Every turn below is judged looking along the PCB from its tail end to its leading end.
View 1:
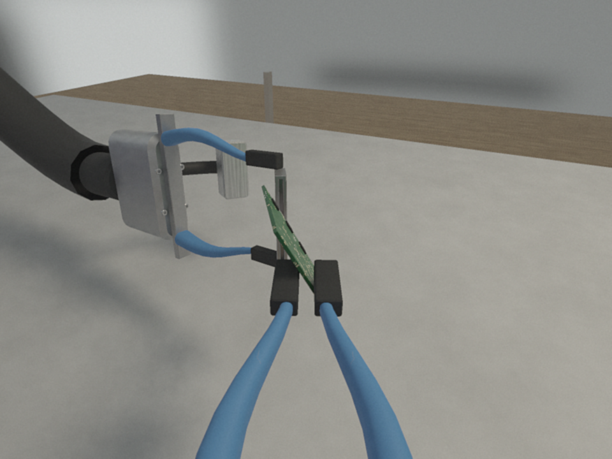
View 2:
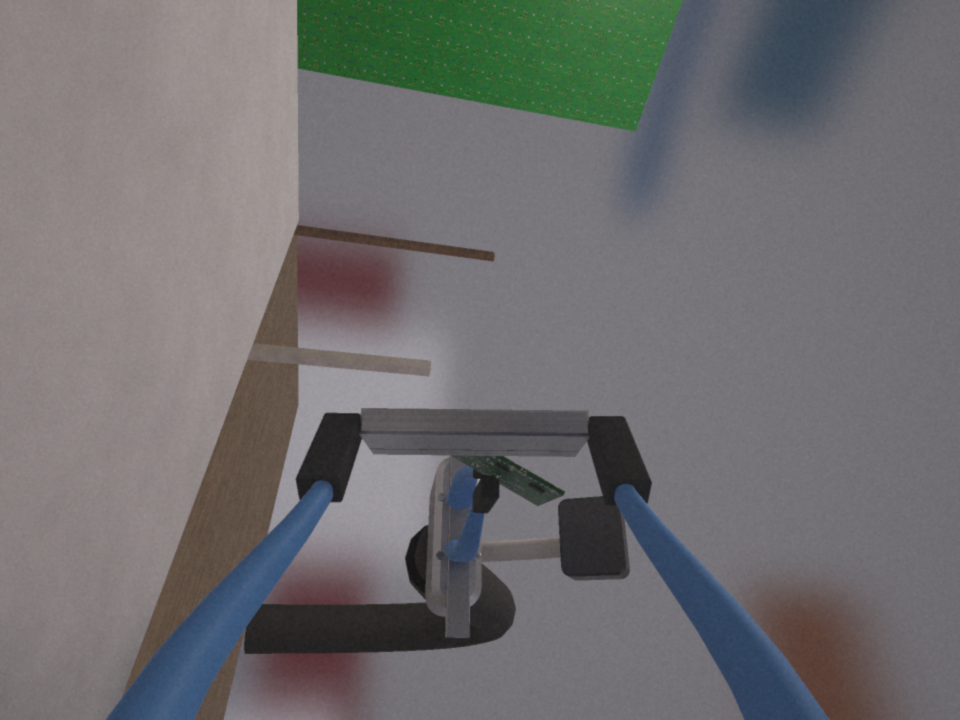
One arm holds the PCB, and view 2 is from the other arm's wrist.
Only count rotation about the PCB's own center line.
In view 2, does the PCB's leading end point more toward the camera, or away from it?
Toward
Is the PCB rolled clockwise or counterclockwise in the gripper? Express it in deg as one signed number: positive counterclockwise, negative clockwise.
+29
